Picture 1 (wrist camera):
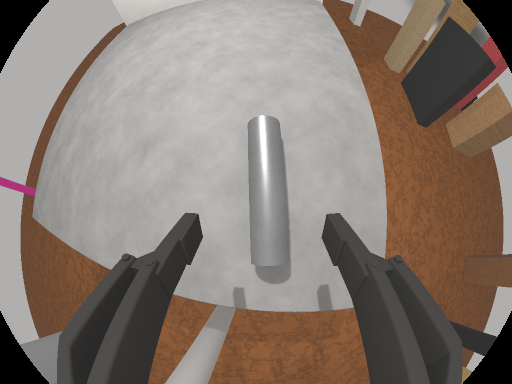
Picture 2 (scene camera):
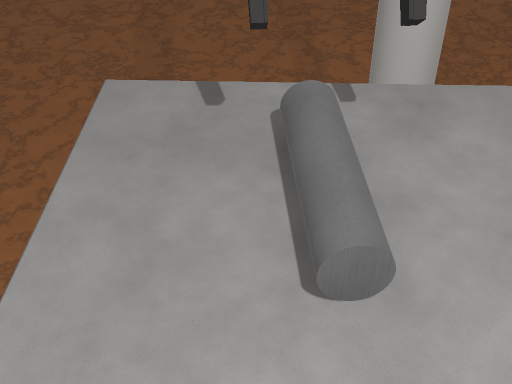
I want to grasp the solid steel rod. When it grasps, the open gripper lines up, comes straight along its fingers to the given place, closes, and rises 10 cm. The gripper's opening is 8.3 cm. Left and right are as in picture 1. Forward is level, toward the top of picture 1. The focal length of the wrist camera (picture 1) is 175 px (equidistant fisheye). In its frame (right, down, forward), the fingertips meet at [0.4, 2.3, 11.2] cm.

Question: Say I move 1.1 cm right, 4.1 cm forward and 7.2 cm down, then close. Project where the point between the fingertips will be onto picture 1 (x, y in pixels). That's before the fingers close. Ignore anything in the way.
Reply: [271, 190]

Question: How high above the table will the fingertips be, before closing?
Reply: 2.8 cm

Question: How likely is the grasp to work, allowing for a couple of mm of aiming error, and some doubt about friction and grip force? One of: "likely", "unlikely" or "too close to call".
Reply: too close to call
